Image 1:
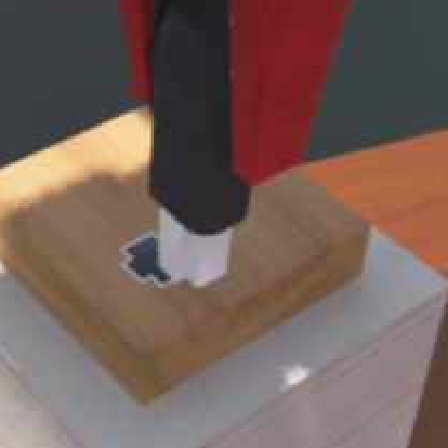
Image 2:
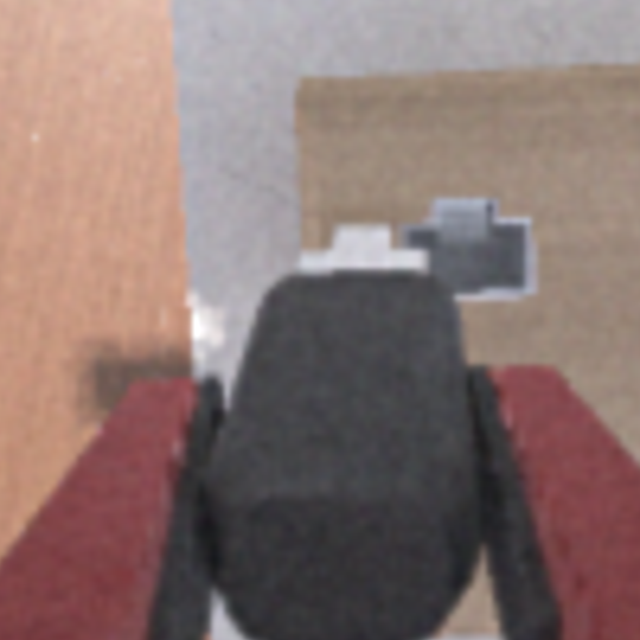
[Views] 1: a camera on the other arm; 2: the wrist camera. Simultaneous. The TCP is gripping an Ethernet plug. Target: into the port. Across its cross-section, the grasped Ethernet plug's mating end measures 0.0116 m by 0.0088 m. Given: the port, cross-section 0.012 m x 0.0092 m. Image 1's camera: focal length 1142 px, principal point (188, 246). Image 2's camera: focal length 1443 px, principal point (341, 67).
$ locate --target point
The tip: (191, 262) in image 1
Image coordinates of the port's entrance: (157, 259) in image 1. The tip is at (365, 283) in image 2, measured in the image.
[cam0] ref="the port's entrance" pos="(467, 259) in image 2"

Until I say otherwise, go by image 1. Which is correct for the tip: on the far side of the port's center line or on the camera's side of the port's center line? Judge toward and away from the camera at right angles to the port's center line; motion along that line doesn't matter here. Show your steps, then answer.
Image 1: tip at (191, 262), port at (157, 259)
Image 2: tip at (365, 283), port at (467, 259)
Let g be the gap along the axis, d the offset away from image 1's camera, and s the offset to the right in image 1
s ≈ 6.3 mm
In image 1 it looks -0.4 mm out along the axis: 0.73 g + 0.69 d - 0.01 s = -0.4
In image 2 it looks -9.8 mm across the axis (right is positive): 0.56 d - 0.83 s = -9.8
Solving: g = 7.3 mm, d = -8.2 mm
Final answer: camera's side
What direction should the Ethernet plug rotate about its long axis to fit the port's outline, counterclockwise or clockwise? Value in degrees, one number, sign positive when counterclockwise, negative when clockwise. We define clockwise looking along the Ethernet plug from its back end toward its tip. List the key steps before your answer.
Across its tip, its midline runs from (172, 272) to (210, 252)
Matched to the port, that would run from (172, 272) to (209, 252)
So it's rolled about 1° clockwise
Final answer: 1
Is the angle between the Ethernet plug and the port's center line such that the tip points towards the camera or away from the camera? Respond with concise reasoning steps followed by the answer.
If it were straight, the Ethernet plug would be seen about 47° from end-on
It's seen about 44° from end-on
Its back end leans 47 - 44 = 3° towards the camera, so its tip points away from the camera
Final answer: away
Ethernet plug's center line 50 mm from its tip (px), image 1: (215, 30)
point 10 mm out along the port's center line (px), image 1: (158, 219)
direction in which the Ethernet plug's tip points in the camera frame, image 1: [-0.07, 0.70, 0.71]
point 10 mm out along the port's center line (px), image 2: (477, 292)
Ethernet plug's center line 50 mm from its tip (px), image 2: (338, 550)
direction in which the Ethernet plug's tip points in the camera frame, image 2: [0.05, -0.17, 0.98]
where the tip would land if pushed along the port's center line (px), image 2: (363, 260)
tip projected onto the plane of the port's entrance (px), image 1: (189, 290)
